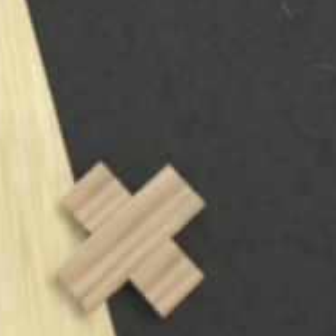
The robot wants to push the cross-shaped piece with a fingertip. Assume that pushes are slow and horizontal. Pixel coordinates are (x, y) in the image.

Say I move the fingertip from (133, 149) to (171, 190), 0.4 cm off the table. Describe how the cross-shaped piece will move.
It slides, and turns clockwise by about 20° (seen from above).
